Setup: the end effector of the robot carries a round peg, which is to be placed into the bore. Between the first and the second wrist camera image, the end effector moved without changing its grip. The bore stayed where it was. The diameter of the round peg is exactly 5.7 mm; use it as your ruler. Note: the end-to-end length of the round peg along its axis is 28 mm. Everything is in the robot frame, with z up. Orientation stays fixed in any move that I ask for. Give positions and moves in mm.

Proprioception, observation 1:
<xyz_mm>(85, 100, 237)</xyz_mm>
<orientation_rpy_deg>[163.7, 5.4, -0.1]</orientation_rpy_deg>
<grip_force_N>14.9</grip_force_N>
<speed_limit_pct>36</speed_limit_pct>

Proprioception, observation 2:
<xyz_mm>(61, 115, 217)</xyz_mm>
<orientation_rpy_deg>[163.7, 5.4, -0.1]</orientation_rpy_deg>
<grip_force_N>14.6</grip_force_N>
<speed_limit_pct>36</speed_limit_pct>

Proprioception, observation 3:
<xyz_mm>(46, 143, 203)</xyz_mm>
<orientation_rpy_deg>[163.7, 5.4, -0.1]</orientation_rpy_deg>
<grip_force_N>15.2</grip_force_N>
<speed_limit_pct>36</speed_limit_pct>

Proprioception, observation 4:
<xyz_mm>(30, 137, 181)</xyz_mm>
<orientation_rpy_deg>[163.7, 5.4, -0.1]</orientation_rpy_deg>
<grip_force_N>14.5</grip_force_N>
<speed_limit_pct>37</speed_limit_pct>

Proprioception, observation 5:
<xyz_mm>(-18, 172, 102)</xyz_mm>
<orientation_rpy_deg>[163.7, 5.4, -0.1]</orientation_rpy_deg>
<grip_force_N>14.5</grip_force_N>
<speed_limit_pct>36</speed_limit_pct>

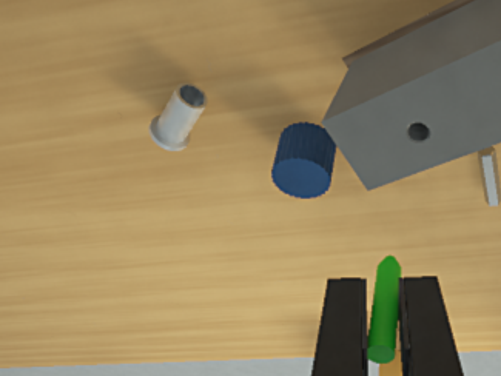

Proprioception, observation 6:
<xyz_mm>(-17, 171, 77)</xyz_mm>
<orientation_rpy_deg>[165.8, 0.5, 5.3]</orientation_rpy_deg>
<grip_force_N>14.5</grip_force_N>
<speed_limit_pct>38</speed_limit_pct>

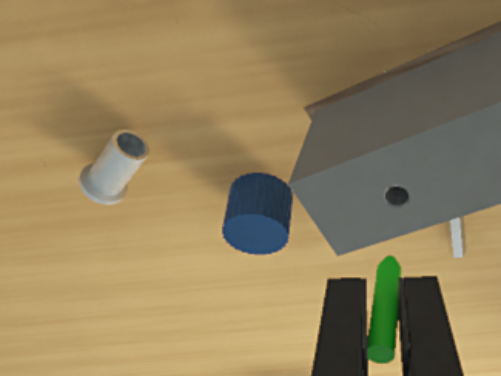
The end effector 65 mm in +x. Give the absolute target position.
(48, 171, 77)

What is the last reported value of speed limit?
38%

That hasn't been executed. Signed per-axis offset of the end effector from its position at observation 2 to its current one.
(-78, 56, -140)

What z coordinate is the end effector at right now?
77 mm
